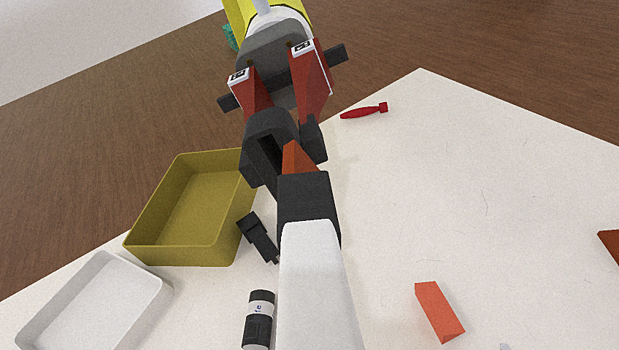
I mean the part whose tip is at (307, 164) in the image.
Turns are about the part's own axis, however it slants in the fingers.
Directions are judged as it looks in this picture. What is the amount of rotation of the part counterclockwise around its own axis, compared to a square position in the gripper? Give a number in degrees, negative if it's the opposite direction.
31
